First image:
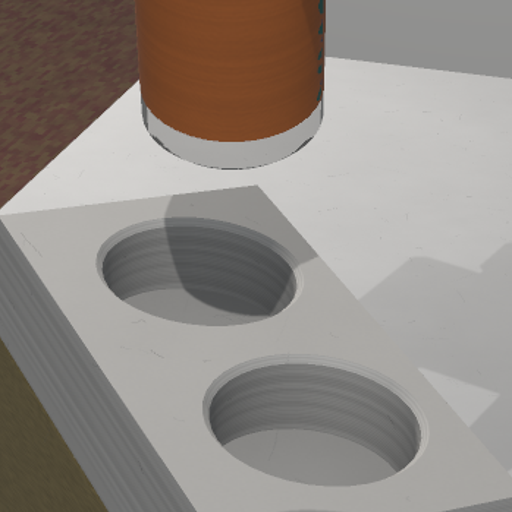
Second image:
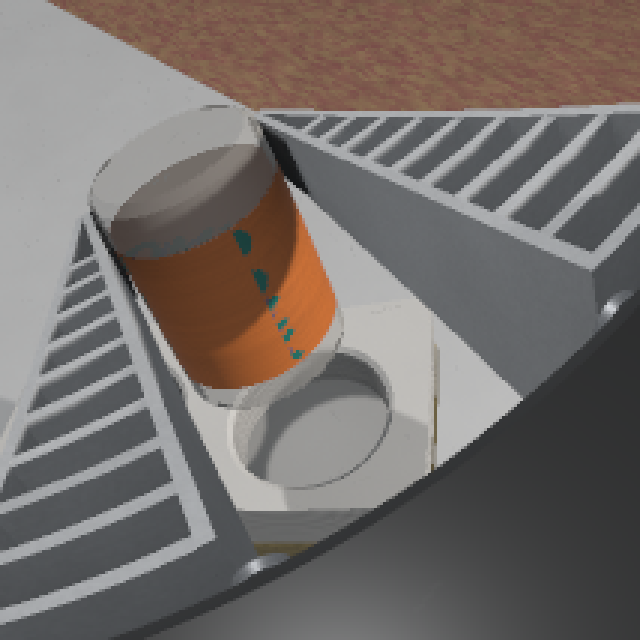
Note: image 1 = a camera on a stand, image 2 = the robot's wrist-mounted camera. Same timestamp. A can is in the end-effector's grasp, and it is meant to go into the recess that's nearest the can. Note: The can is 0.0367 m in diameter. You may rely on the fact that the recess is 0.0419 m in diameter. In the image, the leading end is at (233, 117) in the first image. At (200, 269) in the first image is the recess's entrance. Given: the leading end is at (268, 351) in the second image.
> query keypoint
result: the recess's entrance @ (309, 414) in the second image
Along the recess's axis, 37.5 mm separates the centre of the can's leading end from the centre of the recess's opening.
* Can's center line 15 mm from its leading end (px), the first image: (231, 57)
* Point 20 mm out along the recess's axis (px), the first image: (209, 187)
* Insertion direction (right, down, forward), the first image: [-0.14, 0.81, 0.57]
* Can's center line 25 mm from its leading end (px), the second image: (230, 275)
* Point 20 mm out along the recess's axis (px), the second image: (296, 379)
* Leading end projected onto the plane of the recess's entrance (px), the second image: (297, 422)
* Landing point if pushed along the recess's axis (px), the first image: (215, 274)

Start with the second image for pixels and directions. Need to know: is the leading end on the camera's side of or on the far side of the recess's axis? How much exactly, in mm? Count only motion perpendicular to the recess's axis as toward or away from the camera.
1 mm to the camera's side

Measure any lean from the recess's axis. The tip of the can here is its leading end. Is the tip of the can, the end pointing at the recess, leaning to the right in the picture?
Yes

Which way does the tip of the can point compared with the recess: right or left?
Right

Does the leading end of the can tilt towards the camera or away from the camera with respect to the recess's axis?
Towards

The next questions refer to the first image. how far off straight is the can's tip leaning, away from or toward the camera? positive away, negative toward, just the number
+13°

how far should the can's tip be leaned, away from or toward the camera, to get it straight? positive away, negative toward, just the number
-13°
